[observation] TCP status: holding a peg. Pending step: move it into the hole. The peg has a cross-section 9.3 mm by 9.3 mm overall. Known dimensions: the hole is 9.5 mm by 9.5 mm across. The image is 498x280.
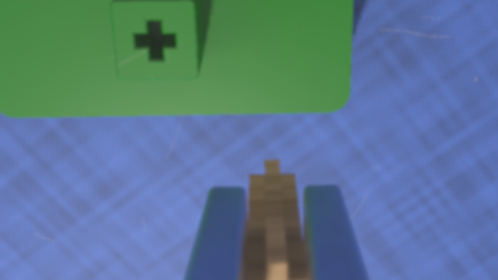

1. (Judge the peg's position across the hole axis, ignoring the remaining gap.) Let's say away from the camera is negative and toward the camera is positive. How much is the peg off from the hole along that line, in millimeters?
-14 mm
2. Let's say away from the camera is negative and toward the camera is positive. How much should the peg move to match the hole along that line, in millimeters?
+14 mm
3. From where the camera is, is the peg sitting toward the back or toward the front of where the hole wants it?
back
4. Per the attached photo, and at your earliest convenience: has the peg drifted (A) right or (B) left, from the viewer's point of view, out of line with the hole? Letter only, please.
A
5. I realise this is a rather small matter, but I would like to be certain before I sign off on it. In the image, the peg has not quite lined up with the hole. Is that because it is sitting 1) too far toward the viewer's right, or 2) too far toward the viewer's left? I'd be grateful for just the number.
1
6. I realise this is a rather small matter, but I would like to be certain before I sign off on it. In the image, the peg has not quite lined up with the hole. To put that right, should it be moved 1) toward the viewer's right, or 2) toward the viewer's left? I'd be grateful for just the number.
2
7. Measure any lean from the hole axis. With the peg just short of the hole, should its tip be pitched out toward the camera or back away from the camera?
Out toward the camera
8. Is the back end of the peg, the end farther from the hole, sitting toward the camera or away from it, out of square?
Toward the camera
